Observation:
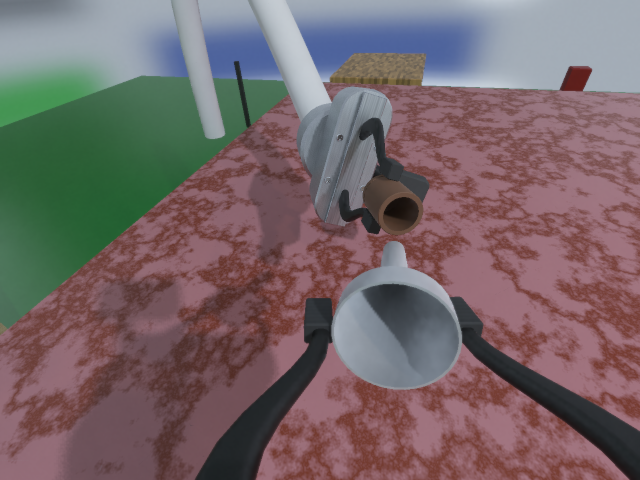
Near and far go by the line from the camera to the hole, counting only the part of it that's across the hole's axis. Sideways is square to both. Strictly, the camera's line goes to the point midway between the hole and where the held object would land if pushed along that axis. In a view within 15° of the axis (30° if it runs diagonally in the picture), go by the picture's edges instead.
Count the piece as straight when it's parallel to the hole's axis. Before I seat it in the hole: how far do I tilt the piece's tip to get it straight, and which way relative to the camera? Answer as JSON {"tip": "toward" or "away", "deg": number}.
{"tip": "toward", "deg": 19}
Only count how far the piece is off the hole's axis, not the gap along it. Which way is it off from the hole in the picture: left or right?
Left
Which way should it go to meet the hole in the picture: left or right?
Right
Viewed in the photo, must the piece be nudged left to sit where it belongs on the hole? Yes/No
No
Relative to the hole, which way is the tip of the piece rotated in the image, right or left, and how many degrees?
Right, 10 degrees
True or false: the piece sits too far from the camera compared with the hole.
True
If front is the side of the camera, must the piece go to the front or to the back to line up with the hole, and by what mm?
To the front, 6.9 mm.
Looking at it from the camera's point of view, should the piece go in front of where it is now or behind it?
front
